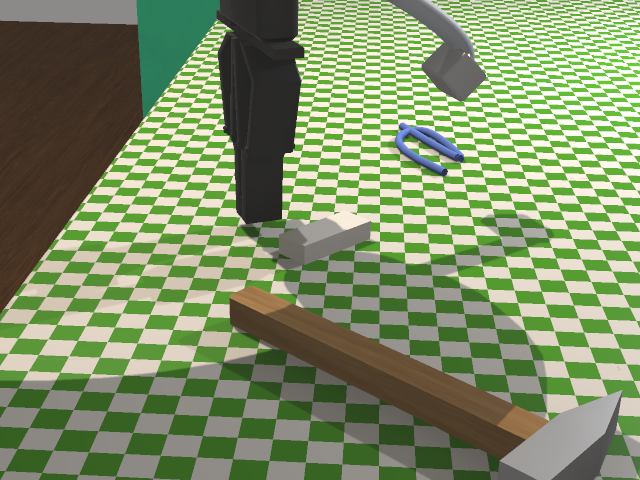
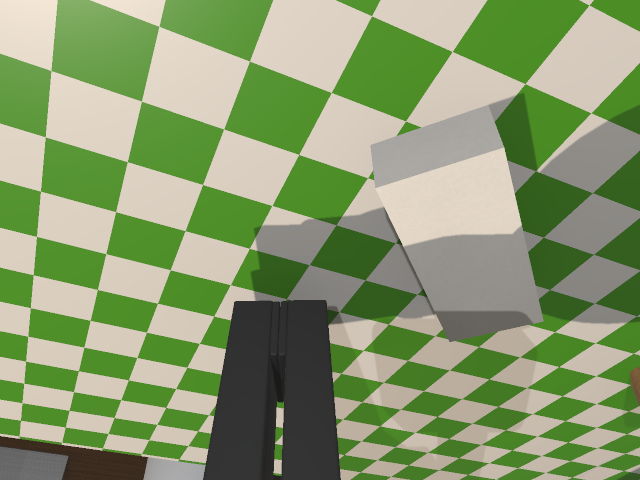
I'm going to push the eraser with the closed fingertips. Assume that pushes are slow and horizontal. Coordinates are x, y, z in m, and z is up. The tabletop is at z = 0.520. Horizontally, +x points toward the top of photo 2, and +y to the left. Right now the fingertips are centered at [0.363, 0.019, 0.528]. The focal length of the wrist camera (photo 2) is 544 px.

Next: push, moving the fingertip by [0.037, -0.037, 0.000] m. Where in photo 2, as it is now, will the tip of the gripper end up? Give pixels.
[454, 226]

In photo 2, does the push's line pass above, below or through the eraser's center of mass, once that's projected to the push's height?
Above it

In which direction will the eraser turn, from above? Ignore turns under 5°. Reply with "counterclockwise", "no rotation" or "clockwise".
clockwise
